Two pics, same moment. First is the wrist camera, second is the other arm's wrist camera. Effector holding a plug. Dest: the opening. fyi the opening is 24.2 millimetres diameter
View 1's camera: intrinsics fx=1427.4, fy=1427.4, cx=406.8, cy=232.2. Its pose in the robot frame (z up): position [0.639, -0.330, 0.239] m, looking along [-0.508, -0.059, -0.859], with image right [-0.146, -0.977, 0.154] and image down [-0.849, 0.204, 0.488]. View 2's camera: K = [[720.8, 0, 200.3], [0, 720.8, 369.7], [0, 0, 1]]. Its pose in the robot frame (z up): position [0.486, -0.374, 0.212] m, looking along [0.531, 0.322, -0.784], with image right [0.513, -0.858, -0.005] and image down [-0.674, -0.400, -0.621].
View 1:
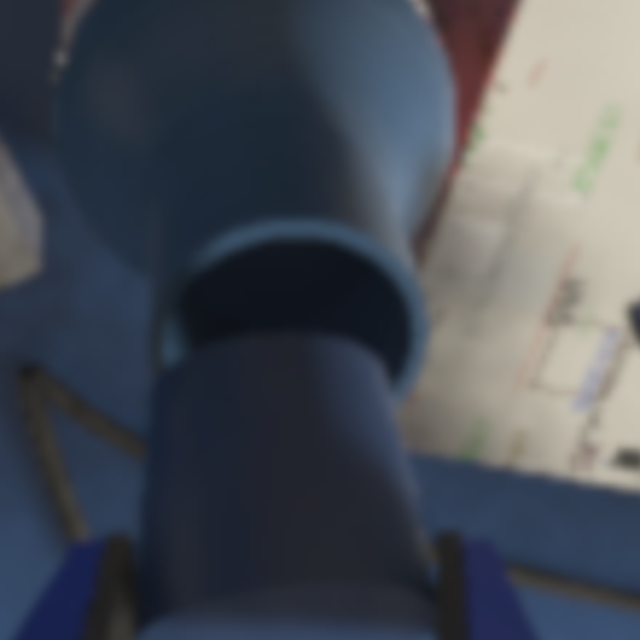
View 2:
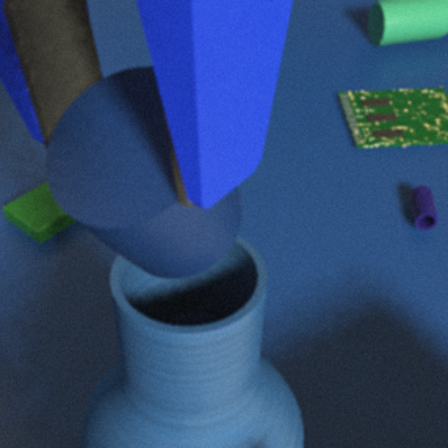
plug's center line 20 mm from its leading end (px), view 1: (287,607)
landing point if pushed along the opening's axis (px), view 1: (261,331)
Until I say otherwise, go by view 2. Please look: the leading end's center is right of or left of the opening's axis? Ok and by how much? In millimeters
left, 1.0 mm
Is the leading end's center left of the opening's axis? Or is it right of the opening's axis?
left
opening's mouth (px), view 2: (188,274)
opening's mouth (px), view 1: (291,343)
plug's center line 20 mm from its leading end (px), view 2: (133,154)
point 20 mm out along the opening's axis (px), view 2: (186,179)
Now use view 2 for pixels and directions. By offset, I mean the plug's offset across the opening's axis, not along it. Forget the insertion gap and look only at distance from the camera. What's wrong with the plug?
Too far from the camera.
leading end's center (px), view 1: (268,390)
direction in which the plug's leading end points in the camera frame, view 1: [-0.13, -0.84, 0.53]
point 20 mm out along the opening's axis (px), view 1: (311,475)
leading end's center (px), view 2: (180,219)
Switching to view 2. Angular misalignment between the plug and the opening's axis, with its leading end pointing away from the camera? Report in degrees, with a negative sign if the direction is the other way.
21
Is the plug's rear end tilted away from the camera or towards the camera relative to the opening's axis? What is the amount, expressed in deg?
towards, 21 degrees
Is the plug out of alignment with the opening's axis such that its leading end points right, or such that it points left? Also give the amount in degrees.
right, 18 degrees
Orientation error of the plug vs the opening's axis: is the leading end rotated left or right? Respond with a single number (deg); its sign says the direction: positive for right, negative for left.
18
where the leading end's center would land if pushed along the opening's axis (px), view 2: (182,262)
